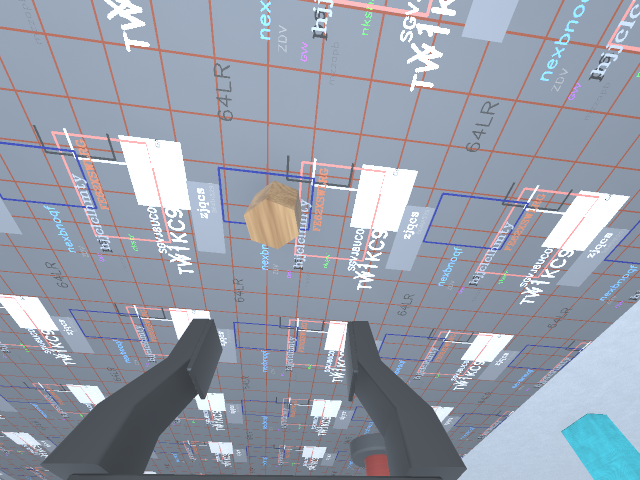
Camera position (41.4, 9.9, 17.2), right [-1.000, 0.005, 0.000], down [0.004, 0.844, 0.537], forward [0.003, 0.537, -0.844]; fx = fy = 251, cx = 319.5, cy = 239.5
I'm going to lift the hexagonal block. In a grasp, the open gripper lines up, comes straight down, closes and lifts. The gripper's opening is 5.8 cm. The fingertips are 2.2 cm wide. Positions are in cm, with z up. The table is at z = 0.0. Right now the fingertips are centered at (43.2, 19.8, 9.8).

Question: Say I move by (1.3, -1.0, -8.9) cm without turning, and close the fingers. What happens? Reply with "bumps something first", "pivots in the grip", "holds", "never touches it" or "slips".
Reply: holds
